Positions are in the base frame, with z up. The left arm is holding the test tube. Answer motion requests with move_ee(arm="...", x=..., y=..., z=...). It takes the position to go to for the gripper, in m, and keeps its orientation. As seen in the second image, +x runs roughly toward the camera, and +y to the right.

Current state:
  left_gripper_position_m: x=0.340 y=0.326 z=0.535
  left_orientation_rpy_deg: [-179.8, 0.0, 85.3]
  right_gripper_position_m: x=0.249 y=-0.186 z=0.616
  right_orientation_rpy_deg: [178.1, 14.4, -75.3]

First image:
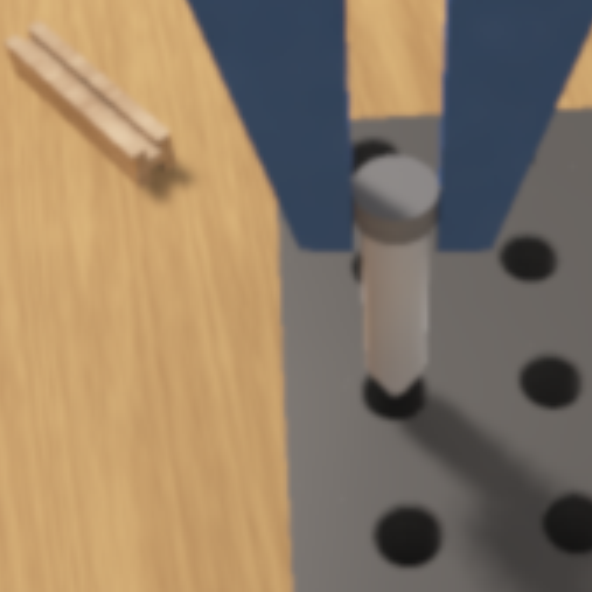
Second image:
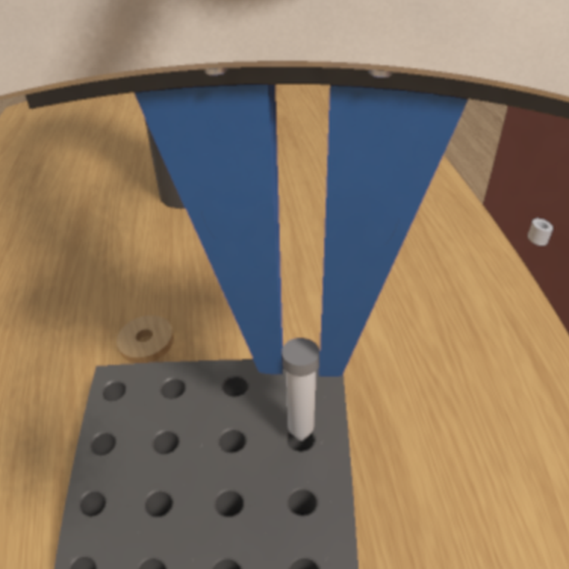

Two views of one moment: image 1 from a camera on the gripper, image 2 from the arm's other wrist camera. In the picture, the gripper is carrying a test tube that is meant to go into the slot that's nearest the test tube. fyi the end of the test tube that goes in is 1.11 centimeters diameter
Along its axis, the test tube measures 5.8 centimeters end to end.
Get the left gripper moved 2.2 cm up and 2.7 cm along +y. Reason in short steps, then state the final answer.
Now at x=0.340 y=0.326 z=0.535
Move by x=0.000 y=0.027 z=0.022
x: 0.340 + 0.000 = 0.340
y: 0.326 + 0.027 = 0.353
z: 0.535 + 0.022 = 0.557
So: move_ee(arm="left", x=0.340, y=0.353, z=0.557)

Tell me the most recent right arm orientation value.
[178.1, 14.4, -75.3]
